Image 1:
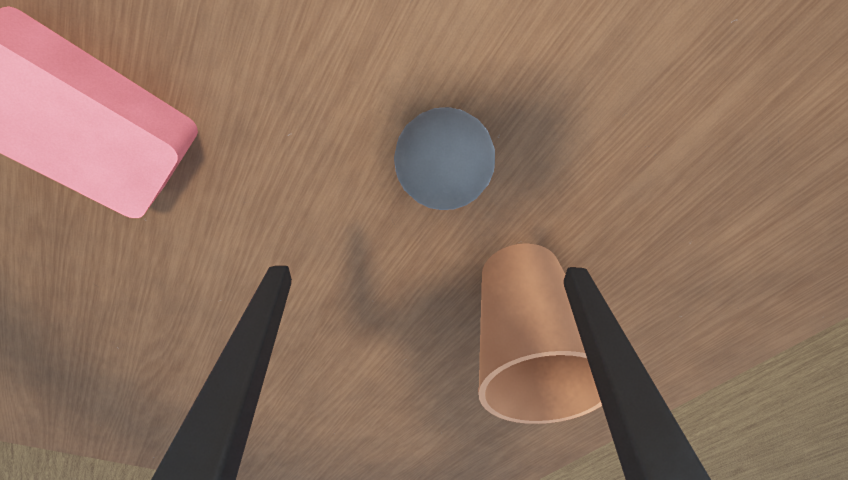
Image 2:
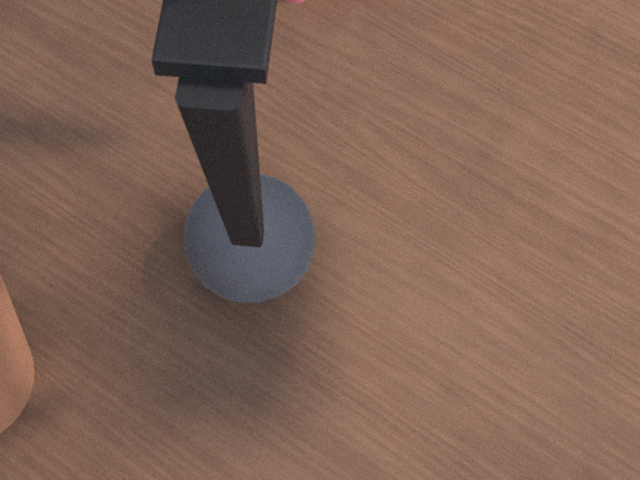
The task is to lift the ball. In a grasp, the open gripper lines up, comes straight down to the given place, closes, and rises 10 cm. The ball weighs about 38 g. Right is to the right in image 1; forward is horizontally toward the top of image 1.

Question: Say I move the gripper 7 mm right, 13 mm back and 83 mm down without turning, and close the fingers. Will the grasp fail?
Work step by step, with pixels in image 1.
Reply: Open fingertips: [347, 169] and [534, 171]
Their height above the table: 30 mm
Way in: clear.
The fingers overlap it by 20 mm from their tips.
Width at the pads: 47 mm
Once gripped, the pads press on it about 10° from head-on.
Weight: about 38 g
Center of mass: [444, 159], 3 mm horizontally from the middle of where it's gripped
The pads can hold that.
Answer: No
